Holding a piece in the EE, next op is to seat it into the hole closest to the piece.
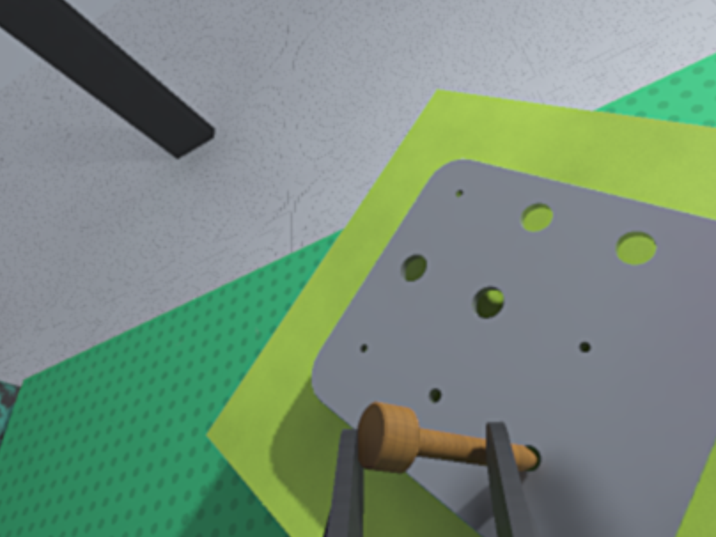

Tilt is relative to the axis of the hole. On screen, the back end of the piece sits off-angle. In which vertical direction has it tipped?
Down
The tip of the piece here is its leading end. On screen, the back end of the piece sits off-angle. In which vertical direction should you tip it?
Up
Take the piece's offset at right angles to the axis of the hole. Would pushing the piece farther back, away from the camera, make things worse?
No
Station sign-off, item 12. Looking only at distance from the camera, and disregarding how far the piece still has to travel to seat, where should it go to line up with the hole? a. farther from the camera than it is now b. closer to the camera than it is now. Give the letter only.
a
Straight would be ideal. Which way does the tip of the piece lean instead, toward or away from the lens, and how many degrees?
Toward the lens, 24°
